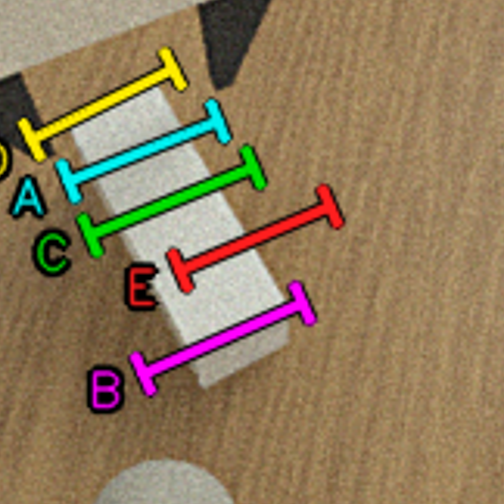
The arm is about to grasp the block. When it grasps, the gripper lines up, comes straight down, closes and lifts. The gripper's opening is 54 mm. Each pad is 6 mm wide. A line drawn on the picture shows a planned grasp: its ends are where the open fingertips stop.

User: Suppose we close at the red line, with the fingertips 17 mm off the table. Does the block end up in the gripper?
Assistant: No
